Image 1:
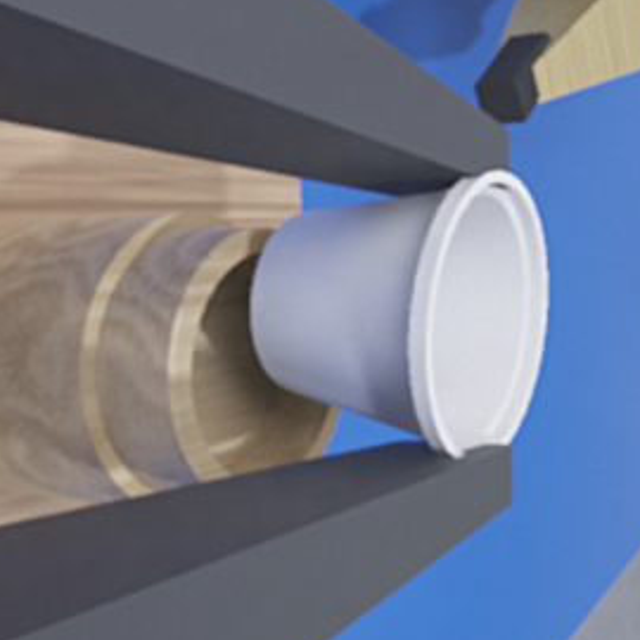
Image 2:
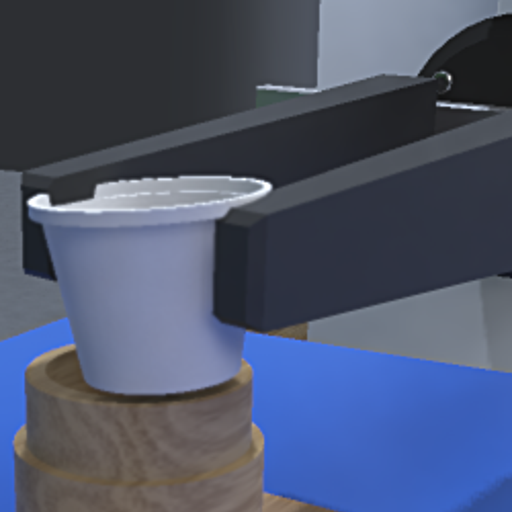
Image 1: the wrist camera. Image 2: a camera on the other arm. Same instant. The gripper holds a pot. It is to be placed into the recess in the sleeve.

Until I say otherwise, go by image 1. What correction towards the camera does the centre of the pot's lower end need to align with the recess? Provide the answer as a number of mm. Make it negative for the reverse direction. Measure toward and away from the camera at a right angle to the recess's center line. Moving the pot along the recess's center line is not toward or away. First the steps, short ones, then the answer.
Image 1: leading end at (307, 301), recess at (271, 366)
Image 2: leading end at (162, 370), recess at (139, 367)
Let g be the gap along the axis, d the offset away from image 1's camera, and s the offset downward in image 1
s ≈ -8.4 mm
In image 1 it looks 3.9 mm out along the axis: 0.79 g + 0.61 d + 0.03 s = 3.9
In image 2 it looks -0.5 mm out along the axis: 0.96 g - 0.21 d + 0.2 s = -0.5
Solving: g = 2.1 mm, d = 4.1 mm
=> 4.1

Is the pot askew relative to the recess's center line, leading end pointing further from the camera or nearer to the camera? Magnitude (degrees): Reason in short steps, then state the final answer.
If it were straight, the pot would be seen about 54° from end-on
It's seen about 56° from end-on
Its rear end leans 56 - 54 = 2° further from the camera, so its leading end points nearer to the camera
=> Nearer, 2 degrees

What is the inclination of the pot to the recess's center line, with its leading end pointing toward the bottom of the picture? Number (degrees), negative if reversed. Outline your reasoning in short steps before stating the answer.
Leading end at (307, 301)
20 mm back along its center line: (447, 315)
If it were straight, that would be at (446, 303)
The difference has a component of 11.5 px toward the bottom of the picture
At about 8.42 px/mm, that's 11.5 / 8.42 = 1.4 mm
Its rear end leans asin(1.4 / 20) = 4° that way, so its leading end points toward the top of the picture
=> -4

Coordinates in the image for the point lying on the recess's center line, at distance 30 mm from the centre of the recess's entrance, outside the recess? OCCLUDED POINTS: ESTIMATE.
(489, 378)

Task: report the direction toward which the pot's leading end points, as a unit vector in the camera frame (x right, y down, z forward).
[-0.91, -0.10, 0.41]

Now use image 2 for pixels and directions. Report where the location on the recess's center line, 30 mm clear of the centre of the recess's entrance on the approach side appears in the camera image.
(139, 172)

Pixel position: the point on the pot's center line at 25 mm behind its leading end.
(150, 200)

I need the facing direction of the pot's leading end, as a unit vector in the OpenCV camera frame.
[0.06, 0.97, 0.23]

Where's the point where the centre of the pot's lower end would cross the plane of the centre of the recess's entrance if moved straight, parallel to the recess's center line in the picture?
(162, 384)

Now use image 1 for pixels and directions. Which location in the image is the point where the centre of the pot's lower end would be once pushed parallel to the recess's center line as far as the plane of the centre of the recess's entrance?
(293, 301)
